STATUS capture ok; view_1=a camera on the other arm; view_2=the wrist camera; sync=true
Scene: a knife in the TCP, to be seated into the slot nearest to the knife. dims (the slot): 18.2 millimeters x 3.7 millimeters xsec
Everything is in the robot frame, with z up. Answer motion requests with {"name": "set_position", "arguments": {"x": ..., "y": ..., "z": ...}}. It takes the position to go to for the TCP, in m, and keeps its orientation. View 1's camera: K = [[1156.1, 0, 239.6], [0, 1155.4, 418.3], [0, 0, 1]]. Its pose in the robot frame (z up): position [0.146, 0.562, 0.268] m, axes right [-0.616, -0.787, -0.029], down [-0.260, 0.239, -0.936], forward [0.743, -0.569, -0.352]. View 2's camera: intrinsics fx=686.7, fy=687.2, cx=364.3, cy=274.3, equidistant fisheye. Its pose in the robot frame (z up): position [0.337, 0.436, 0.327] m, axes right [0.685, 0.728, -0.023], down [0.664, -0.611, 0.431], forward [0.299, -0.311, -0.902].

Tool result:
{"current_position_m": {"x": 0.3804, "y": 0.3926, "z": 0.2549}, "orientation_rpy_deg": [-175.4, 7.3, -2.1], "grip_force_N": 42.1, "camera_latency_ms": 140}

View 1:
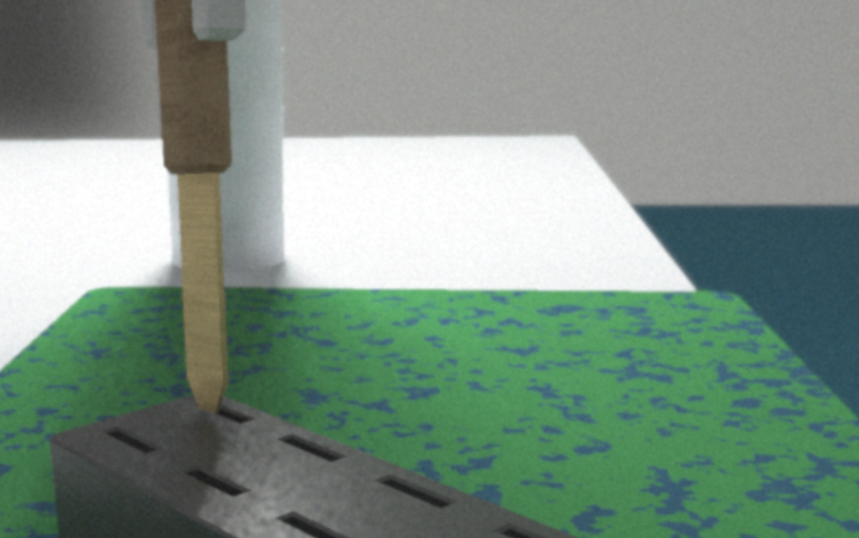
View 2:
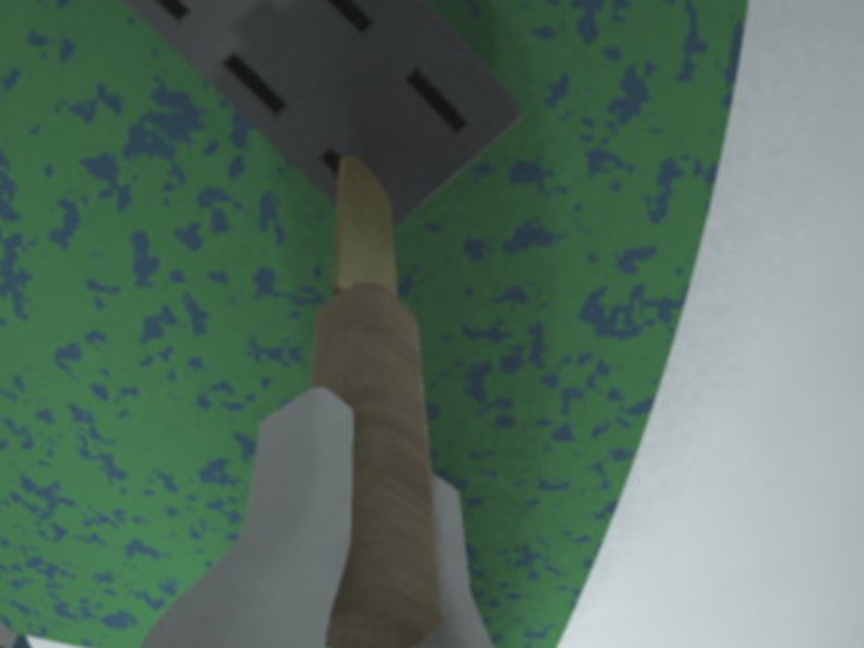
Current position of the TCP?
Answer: {"x": 0.3804, "y": 0.3926, "z": 0.2549}
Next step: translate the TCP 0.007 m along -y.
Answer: {"name": "set_position", "arguments": {"x": 0.3804, "y": 0.3856, "z": 0.2549}}
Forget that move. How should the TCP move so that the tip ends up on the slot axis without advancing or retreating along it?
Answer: {"name": "set_position", "arguments": {"x": 0.3805, "y": 0.3876, "z": 0.2549}}
